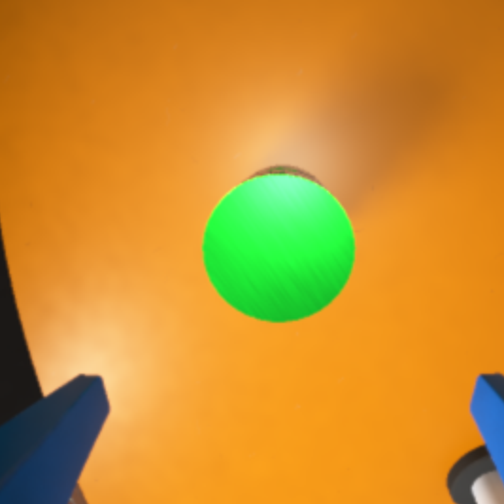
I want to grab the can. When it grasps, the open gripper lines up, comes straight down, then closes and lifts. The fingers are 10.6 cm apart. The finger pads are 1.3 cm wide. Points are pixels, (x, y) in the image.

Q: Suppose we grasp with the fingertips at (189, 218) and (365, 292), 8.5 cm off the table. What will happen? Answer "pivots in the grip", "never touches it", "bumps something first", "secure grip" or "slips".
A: secure grip
